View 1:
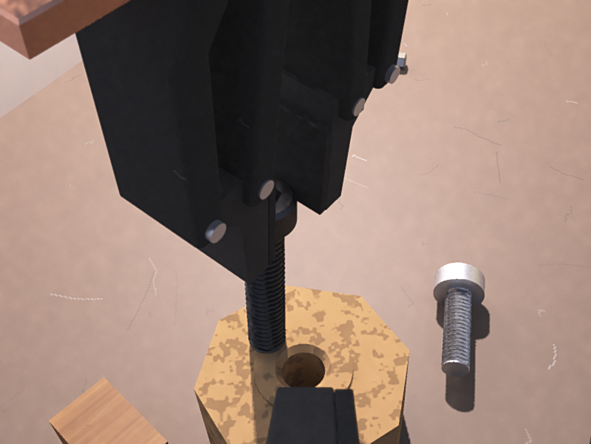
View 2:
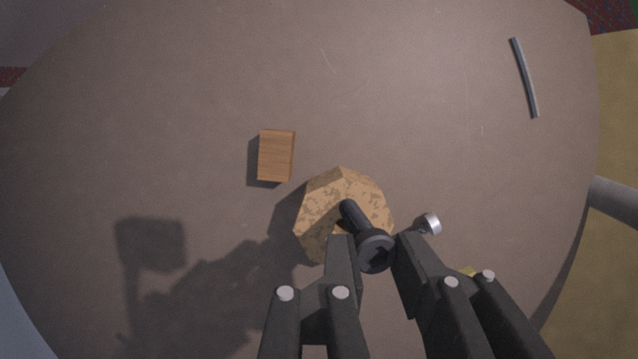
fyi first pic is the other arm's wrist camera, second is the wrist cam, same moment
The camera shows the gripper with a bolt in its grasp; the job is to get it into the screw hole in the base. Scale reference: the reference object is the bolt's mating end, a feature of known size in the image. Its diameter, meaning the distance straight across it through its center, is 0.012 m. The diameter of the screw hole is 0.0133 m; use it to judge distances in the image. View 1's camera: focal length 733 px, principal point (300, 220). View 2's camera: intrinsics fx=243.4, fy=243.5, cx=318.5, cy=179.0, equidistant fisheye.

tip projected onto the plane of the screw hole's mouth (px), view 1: (267, 340)
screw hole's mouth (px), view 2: (344, 228)
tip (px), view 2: (347, 207)

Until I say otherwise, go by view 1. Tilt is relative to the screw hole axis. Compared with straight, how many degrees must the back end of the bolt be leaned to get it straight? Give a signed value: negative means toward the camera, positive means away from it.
-4°

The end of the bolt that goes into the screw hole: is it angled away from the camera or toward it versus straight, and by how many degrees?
Toward the camera, 4°
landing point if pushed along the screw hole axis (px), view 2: (347, 206)
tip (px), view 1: (267, 339)
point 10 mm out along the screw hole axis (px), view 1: (301, 348)
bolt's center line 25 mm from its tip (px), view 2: (357, 223)

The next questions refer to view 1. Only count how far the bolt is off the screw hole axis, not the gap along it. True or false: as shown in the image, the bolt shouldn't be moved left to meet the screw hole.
True

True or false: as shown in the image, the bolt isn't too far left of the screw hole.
False
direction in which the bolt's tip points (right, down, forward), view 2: [-0.09, -0.24, 0.97]
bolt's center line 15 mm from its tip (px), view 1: (265, 307)

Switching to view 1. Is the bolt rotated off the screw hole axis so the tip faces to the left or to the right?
left

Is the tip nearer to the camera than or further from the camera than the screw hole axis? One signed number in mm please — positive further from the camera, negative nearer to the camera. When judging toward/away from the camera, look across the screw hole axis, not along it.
+11

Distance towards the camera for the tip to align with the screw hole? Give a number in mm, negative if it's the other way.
+11
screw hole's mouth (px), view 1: (303, 367)
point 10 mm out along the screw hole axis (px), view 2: (346, 235)
